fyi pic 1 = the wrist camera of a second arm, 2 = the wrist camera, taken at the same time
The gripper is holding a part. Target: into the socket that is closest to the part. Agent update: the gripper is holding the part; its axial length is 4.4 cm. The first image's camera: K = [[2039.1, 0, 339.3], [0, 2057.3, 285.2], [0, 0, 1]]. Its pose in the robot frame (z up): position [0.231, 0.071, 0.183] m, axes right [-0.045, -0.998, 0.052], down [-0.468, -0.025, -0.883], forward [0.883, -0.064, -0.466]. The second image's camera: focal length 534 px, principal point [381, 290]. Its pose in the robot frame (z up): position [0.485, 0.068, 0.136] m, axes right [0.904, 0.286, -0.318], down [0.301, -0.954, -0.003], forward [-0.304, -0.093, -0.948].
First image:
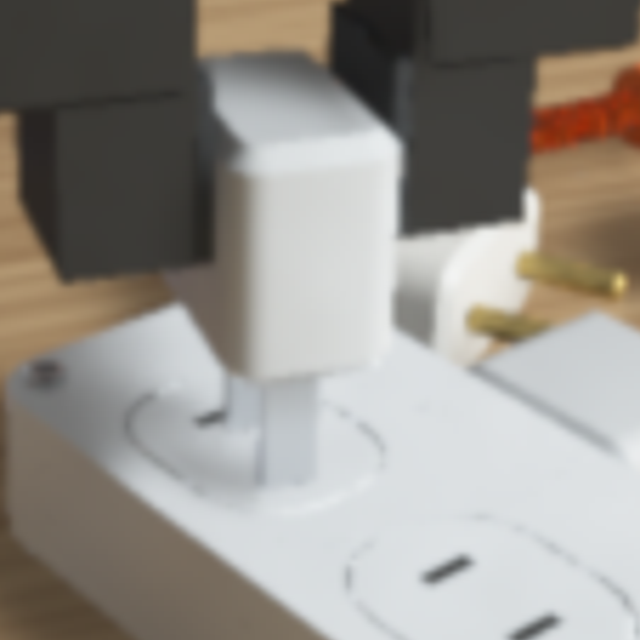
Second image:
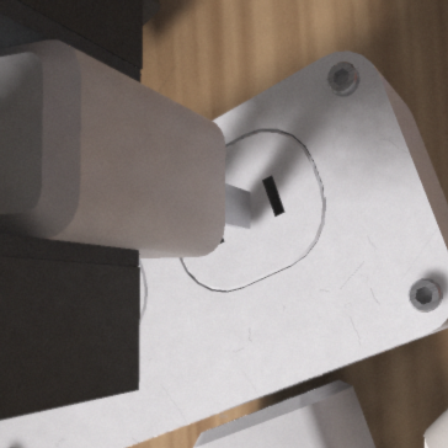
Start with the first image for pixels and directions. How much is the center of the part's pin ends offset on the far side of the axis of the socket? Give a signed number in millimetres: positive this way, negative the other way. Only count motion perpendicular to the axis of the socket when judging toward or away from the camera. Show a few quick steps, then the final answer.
The first image: tip at [269, 455], socket at [254, 438]
The second image: tip at [215, 212], socket at [243, 211]
Let g be the gap along the axis, d the offset away from the first image's camera, and s the offset to the right in the first image
s ≈ 1.8 mm
In the first image it looks -1.9 mm out along the axis: 0.85 g + 0.53 d = -1.9
In the second image it looks 4.4 mm out along the axis: 0.56 g - 0.83 d + 0.06 s = 4.4
Solving: g = 0.7 mm, d = -4.7 mm
Answer: -4.7
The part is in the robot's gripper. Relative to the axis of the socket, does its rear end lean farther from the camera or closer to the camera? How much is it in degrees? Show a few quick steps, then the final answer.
Tip at [269, 455]
30 mm back along its center line: [274, 213]
If it were straight, that would be at [279, 215]
The difference has a component of 1.5 px farther from the camera
At about 4.13 px/mm, that's 1.5 / 4.13 = 0.4 mm
Its rear end leans asin(0.4 / 30) = 1° that way, so its tip points closer to the camera
Answer: farther, 1°
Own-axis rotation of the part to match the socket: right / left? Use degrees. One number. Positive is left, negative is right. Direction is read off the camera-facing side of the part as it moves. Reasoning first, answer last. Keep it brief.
Across its tip, its midline runs from [242, 460] to [295, 451]
Matched to the socket, that would run from [247, 464] to [290, 446]
So it's rolled about 21° left
Answer: -21
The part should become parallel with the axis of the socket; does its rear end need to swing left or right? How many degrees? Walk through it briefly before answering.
Tip at [269, 455]
30 mm back along its center line: [274, 213]
If it were straight, that would be at [279, 215]
The difference has a component of 5.3 px left
At about 9.39 px/mm, that's 5.3 / 9.39 = 0.6 mm
Its rear end leans asin(0.6 / 30) = 1° that way, so its tip points right
Answer: right, 1°
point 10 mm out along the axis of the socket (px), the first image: [257, 362]
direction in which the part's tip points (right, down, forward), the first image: [-0.03, 0.89, 0.46]
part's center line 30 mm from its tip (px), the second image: [66, 174]
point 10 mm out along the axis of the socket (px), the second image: [206, 202]
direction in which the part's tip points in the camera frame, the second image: [0.30, 0.02, 0.95]
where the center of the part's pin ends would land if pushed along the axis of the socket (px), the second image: [218, 213]
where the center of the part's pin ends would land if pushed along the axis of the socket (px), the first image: [268, 460]
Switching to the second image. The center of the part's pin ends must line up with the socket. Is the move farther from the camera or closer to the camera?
closer
